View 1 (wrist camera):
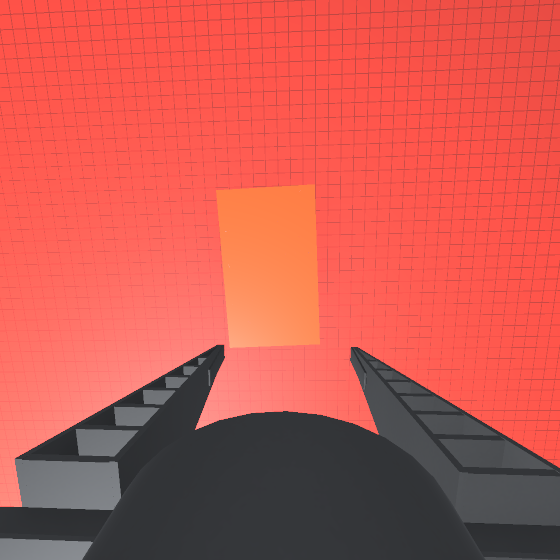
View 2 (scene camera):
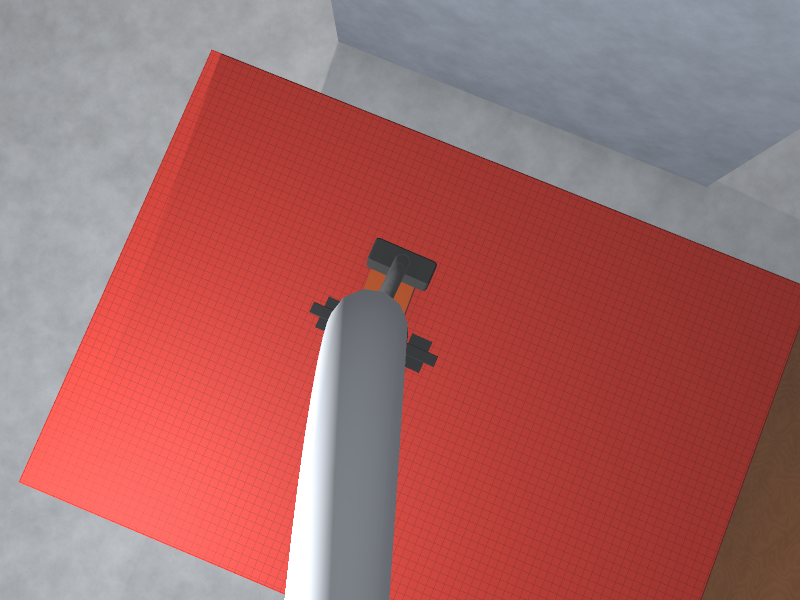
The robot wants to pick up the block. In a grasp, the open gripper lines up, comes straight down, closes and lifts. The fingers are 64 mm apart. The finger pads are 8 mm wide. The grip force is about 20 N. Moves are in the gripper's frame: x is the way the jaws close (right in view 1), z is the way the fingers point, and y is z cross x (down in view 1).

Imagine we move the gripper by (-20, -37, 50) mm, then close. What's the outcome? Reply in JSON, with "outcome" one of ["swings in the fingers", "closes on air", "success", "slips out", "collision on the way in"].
{"outcome": "collision on the way in"}

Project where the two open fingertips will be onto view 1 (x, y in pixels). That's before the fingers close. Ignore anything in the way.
(209, 266) and (305, 267)

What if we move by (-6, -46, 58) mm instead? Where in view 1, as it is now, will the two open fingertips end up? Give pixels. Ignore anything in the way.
(232, 253) and (326, 253)

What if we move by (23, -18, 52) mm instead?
(274, 295) and (369, 297)
